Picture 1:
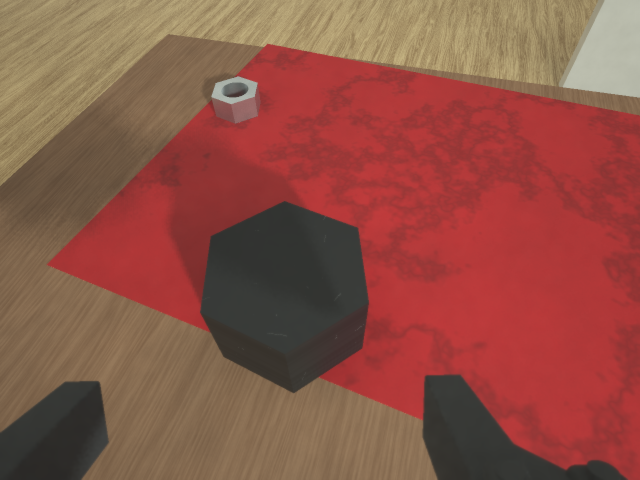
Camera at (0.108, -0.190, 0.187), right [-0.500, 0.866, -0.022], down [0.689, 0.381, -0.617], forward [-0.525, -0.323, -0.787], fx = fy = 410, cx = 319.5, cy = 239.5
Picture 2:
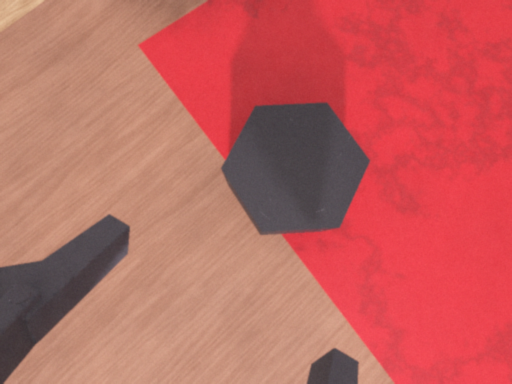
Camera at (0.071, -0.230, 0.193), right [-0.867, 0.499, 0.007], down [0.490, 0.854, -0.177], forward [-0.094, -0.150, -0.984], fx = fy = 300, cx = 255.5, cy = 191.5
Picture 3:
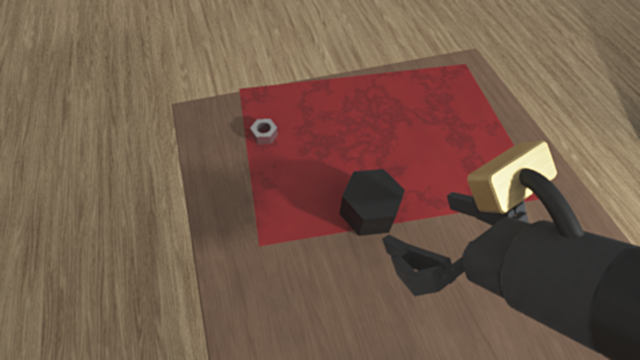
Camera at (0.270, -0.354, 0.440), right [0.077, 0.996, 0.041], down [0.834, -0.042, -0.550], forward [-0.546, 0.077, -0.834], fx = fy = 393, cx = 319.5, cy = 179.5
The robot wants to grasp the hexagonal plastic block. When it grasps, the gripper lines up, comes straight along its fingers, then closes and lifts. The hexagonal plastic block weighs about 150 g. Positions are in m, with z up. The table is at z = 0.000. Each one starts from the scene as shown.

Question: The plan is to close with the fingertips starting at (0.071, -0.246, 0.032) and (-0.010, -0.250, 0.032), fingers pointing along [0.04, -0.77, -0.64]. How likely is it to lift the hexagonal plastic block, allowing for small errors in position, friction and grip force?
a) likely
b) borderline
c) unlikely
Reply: a

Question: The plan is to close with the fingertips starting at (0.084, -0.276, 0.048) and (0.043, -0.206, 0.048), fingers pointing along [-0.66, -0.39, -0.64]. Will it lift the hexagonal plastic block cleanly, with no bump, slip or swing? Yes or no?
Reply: No

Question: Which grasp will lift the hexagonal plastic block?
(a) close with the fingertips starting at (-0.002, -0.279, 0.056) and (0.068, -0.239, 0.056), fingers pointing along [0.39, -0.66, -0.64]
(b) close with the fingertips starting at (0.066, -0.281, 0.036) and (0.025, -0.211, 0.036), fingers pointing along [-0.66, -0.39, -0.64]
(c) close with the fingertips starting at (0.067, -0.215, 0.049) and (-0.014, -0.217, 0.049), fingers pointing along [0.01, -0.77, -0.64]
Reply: (b)
